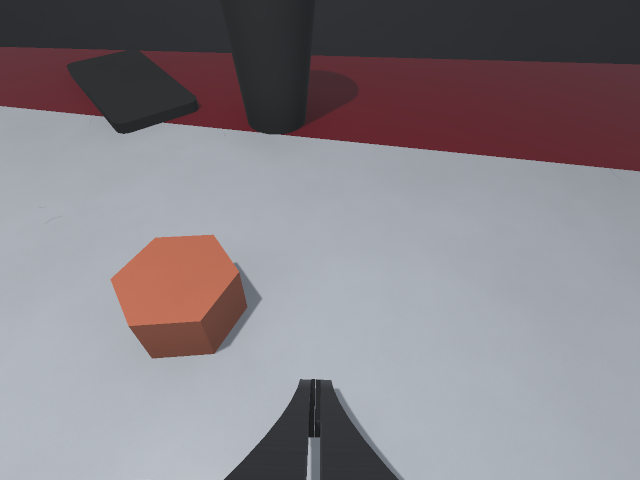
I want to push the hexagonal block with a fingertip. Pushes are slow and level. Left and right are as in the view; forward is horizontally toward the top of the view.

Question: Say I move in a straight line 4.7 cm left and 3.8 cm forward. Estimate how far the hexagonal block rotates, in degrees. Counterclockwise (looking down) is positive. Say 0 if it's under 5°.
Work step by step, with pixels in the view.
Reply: The push goes from [315, 385] to [212, 301].
In the view, it goes mostly left.
The center of mass is at [183, 294]. Projected to the push's height, it's at [186, 299].
The push's line passes above the center of mass.
Pushing left, above the center of mass, turns it counterclockwise.
Answer: 8
